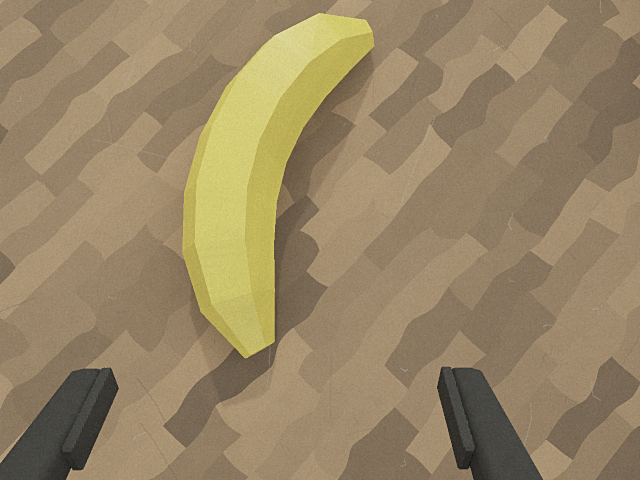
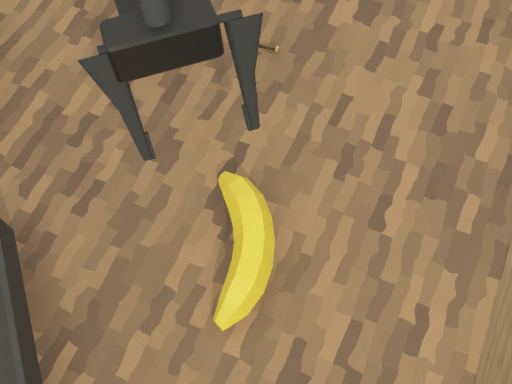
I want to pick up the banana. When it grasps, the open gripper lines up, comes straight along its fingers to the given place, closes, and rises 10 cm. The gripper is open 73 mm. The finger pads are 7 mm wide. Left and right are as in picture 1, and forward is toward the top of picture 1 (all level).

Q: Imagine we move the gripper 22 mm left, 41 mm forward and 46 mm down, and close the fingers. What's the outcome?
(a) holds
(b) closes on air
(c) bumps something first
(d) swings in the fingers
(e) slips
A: a

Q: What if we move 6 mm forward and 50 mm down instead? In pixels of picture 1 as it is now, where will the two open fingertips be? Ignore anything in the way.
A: (182, 344) and (400, 343)

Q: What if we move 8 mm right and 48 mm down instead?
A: (202, 363) and (425, 363)
